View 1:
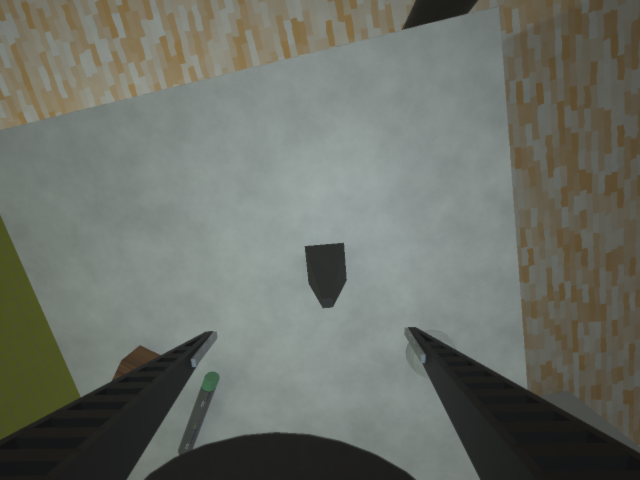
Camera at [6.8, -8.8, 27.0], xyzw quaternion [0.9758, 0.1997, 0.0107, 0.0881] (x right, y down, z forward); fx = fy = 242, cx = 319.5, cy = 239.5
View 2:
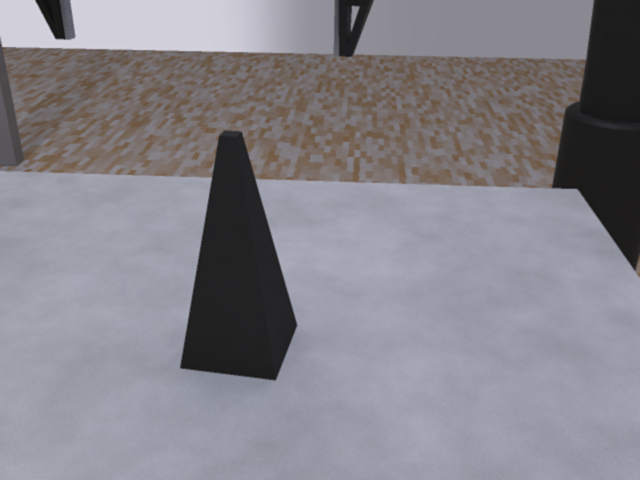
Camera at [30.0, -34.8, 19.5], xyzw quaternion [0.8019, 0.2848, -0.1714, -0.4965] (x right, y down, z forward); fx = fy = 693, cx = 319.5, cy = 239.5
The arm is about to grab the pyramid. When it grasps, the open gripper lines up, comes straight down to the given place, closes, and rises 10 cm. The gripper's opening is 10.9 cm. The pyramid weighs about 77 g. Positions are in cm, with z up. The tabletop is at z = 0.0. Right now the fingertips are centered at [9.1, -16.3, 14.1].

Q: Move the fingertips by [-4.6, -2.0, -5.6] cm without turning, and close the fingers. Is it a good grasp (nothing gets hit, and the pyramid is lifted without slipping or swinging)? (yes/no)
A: no

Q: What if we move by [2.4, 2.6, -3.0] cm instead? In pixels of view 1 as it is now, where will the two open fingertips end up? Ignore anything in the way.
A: [280, 291] and [438, 288]

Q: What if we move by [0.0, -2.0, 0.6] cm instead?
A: [202, 369] and [391, 365]

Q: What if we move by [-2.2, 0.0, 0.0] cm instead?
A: [181, 320] and [368, 316]

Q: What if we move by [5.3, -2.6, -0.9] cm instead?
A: [286, 390] and [455, 387]
